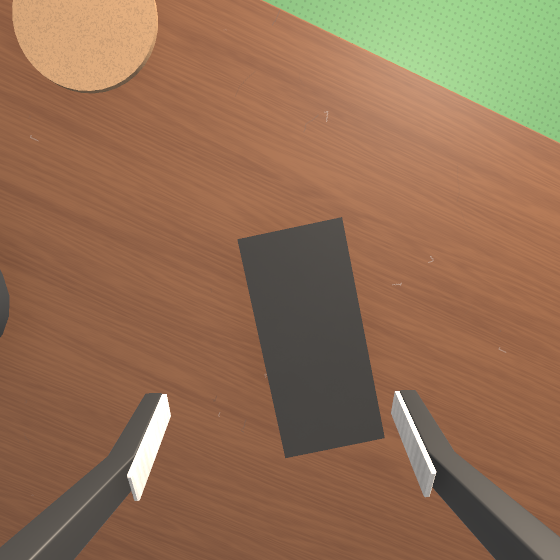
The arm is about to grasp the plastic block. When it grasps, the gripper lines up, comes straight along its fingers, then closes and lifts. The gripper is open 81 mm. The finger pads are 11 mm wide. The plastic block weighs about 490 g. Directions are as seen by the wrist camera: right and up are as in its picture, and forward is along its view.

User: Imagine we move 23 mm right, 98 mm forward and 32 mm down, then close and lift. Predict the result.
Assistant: It swings in the fingers, since they grip too far from its center of mass.

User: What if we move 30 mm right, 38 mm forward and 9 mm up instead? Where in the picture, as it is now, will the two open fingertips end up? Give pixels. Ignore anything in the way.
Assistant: (259, 356) and (429, 354)

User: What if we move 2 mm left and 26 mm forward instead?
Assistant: (183, 382) and (367, 380)

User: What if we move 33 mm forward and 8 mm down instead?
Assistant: (192, 396) and (368, 394)
